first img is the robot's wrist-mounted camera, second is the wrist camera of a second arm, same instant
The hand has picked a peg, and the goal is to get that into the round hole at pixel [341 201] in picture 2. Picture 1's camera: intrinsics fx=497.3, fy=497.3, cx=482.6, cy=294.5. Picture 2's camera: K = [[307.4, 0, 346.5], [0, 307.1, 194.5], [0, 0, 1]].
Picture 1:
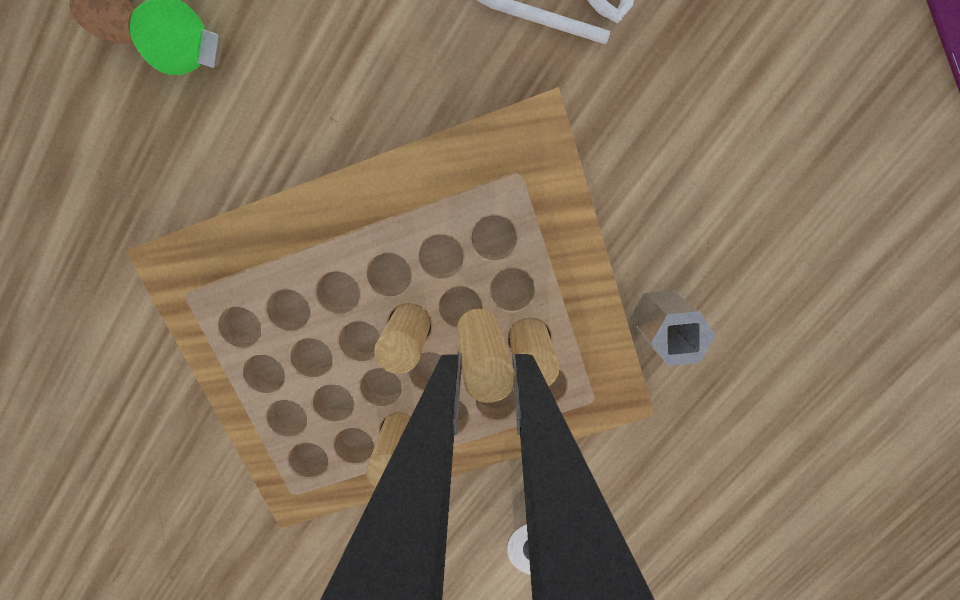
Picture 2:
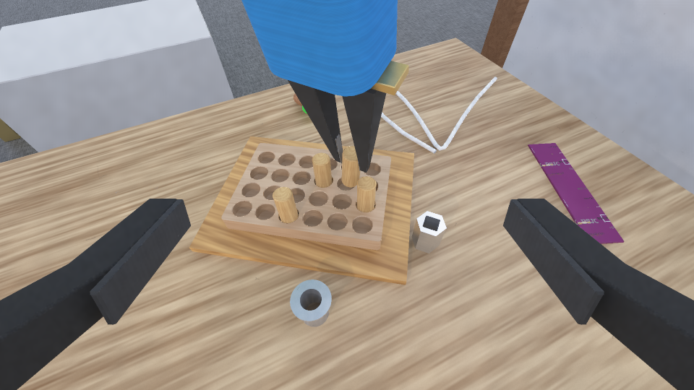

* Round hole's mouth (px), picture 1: x=478, y=355
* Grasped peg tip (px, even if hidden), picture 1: x=477, y=327
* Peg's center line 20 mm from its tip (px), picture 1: x=483, y=350
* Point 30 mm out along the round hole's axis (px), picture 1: x=477, y=386
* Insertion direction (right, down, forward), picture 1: [0.01, -0.28, 0.96]
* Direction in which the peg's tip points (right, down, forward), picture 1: [-0.11, -0.36, 0.93]
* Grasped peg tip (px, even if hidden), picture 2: x=350, y=180
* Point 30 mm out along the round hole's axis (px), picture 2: x=340, y=181
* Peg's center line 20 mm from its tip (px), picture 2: x=351, y=168
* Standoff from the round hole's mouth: 12.7 mm
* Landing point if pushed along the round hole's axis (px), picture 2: x=350, y=188
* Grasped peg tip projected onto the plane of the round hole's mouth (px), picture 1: x=478, y=317
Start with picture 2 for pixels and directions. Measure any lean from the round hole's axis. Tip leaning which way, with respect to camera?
Away from the camera.
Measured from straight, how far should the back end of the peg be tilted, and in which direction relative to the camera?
8°, away from the camera
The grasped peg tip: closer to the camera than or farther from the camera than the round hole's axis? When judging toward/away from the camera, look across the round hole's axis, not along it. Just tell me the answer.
Farther
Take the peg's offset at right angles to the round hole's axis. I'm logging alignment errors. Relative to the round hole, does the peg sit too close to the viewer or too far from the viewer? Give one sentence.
It sits too far from the viewer.
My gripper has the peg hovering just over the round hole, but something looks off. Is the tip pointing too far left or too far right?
Too far left.
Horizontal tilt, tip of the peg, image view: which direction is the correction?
Right
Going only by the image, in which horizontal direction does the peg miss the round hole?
Rightward
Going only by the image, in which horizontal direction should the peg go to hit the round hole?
Leftward
